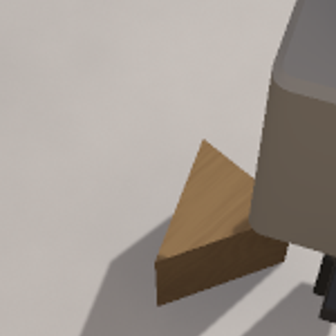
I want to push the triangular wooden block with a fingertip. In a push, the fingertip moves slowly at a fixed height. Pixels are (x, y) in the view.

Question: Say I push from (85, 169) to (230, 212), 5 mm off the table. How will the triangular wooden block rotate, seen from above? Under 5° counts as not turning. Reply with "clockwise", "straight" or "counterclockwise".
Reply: clockwise

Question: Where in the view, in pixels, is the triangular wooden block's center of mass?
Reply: (216, 229)
